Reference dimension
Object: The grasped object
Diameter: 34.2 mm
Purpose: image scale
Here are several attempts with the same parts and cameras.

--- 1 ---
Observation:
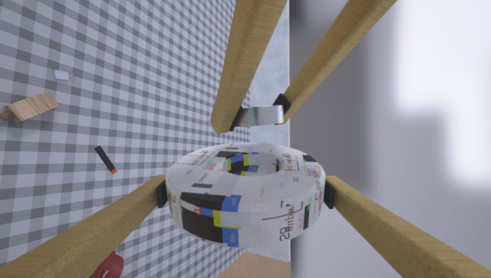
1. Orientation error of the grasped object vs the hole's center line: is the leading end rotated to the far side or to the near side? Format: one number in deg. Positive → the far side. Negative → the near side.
-7

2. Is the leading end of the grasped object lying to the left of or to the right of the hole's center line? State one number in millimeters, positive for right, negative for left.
3

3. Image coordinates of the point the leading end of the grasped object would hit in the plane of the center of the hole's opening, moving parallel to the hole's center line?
(256, 152)

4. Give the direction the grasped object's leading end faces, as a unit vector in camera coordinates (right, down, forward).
[0.08, 0.99, 0.14]

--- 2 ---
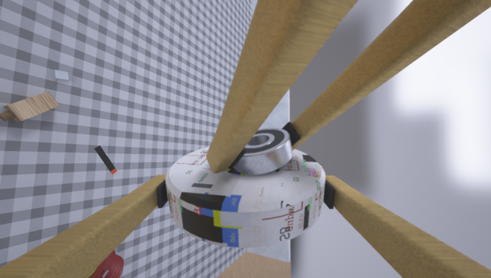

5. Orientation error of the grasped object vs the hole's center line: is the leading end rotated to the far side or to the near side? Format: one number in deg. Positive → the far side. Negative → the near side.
8

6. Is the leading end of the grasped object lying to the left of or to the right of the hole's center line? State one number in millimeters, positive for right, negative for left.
6

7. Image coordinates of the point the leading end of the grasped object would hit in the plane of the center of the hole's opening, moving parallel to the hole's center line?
(261, 164)

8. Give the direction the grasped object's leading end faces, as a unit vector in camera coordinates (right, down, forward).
[0.24, 0.90, 0.37]

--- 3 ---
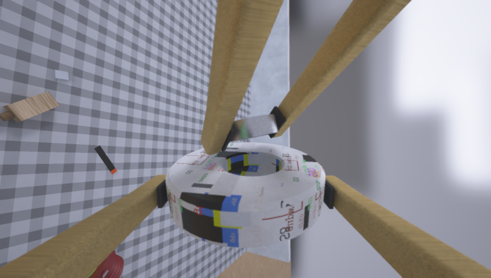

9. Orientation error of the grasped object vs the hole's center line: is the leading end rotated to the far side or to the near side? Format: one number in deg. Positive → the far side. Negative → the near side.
-16

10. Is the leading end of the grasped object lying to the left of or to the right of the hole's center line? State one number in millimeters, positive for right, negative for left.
-1

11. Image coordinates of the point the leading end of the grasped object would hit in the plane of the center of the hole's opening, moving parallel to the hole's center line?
(250, 157)

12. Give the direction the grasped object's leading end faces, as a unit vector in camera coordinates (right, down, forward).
[0.20, 0.98, -0.02]
